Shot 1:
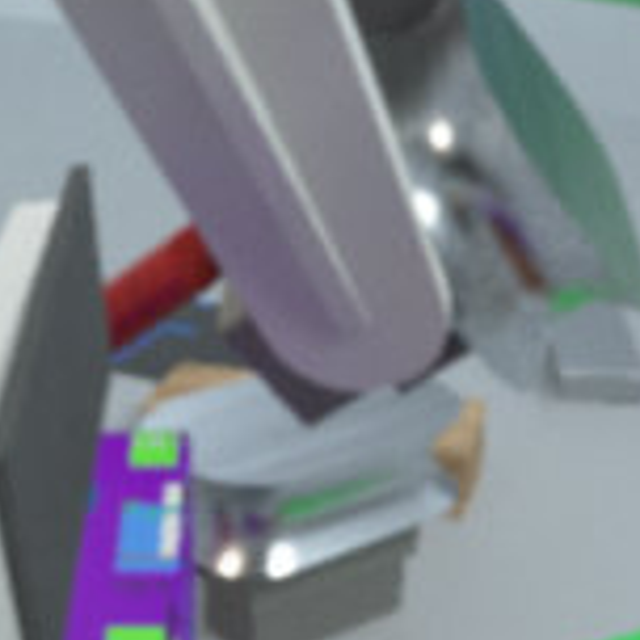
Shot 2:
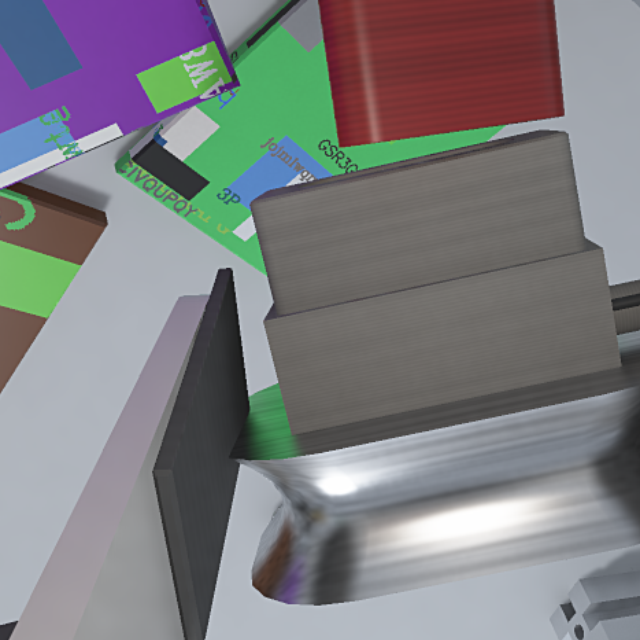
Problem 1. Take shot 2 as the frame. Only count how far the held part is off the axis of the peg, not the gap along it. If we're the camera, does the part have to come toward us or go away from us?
toward us
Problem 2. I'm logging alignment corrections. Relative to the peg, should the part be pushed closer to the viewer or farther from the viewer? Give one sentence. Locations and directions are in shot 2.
It should be pushed closer to the viewer.
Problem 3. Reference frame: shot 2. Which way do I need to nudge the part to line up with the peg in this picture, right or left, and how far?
Right, 5.3 mm
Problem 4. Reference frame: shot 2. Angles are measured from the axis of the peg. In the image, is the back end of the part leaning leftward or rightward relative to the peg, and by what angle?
Rightward, 4°
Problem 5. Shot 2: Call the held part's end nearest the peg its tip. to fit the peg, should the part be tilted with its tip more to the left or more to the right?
right
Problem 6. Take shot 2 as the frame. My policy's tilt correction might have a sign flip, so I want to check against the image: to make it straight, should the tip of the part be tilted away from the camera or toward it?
The tip should be tilted away from the camera.
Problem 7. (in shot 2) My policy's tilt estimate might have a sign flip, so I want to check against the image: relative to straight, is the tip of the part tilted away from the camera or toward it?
The tip is tilted toward the camera.
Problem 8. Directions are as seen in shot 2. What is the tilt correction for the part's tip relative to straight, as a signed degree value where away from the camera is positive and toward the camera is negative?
+2°
